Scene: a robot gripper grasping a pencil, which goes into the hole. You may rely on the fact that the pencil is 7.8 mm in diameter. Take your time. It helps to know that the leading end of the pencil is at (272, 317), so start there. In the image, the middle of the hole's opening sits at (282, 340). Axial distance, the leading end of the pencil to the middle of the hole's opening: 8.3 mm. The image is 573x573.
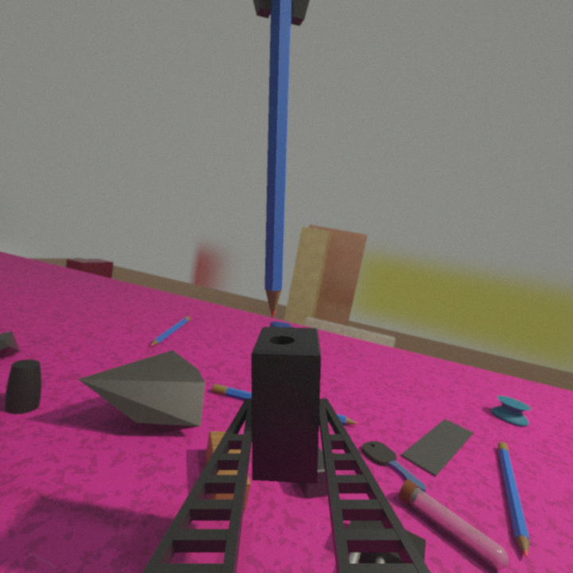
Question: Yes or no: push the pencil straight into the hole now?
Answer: No. Shift the pencil 4 mm right and 4 mm towards the camera. Then push it straight in.
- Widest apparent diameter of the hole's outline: 26 px
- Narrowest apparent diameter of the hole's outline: 9 px
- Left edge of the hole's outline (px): (269, 340)
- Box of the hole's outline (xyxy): [269, 335, 294, 344]
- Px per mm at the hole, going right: 2.5
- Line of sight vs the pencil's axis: 74°
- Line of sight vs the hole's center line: 71°
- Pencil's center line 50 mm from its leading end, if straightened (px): (273, 190)
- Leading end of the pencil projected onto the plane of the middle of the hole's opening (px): (272, 337)
